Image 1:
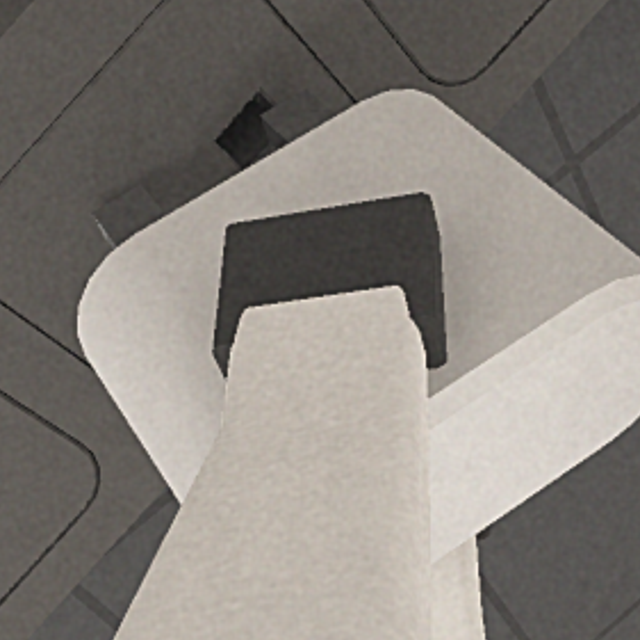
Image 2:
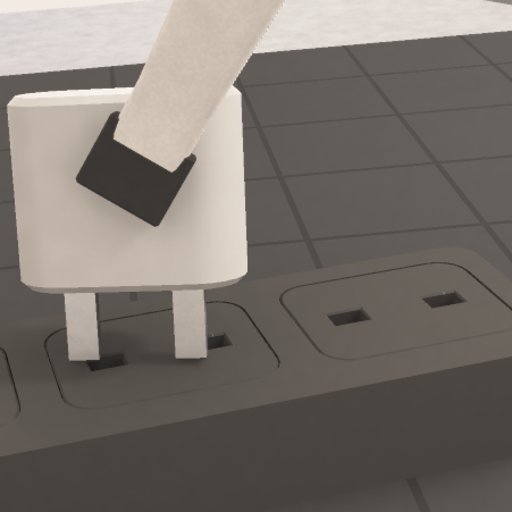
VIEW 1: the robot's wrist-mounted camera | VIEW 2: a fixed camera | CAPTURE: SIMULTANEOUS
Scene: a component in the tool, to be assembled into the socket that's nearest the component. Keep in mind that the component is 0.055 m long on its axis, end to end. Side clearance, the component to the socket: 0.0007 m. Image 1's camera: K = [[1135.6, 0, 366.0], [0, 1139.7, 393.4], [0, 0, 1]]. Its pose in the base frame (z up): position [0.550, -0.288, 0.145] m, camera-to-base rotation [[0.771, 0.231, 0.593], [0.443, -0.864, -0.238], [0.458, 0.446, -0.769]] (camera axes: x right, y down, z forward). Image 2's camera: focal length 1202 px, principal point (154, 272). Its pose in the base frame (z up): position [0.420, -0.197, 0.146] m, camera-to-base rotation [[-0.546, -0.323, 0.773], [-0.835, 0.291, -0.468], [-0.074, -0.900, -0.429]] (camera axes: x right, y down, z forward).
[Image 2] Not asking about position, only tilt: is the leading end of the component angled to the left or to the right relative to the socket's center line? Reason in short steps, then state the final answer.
Leading end at (138, 358)
50 mm back along its center line: (124, 114)
If it were straight, that would be at (117, 126)
The difference has a component of 7.5 px to the right
At about 5.21 px/mm, that's 7.5 / 5.21 = 1.4 mm
Its tail end leans asin(1.4 / 50) = 2° that way, so its leading end points to the left
Final answer: left
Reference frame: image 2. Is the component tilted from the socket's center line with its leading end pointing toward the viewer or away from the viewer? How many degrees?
toward, 13°
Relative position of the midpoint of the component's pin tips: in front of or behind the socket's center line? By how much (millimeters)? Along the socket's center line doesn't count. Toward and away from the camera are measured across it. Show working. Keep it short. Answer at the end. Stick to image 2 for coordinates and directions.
Image 2: leading end at (138, 358), socket at (158, 351)
Image 1: leading end at (204, 160), socket at (189, 203)
Let g be the gap along the axis, d the offset away from image 2's camera, and s the offset to the right in image 2
s ≈ -4.2 mm
In image 2 it looks -1.1 mm out along the axis: 0.87 g + 0.49 d = -1.1
In image 1 it looks -1.9 mm out along the axis: 0.45 g + 0.88 d - 0.15 s = -1.9
Solving: g = 0.5 mm, d = -3.1 mm
Final answer: in front, 3.1 mm
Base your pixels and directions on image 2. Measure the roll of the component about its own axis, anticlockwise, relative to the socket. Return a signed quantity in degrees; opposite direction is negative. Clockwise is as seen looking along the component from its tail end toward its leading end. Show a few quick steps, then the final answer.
Across its leading end, its midline runs from (70, 359) to (207, 357)
Matched to the socket, that would run from (70, 366) to (205, 350)
So it's rolled about 19° clockwise
Final answer: -19
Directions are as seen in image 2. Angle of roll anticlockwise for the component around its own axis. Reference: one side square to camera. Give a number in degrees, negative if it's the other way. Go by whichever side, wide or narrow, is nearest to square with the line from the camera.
-8
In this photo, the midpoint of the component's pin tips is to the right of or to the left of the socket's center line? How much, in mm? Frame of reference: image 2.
left, 4.2 mm
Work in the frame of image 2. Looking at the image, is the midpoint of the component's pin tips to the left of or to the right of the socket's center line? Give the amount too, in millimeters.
left, 4.2 mm
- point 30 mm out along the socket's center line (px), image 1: (295, 303)
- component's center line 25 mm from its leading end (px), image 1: (312, 278)
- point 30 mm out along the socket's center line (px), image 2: (147, 218)
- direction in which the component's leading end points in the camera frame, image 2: [0.05, 0.97, 0.22]
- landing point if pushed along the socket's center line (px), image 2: (138, 360)
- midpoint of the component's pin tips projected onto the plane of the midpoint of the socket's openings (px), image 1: (203, 159)
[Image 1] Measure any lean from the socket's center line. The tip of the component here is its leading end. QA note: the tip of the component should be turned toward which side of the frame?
Right
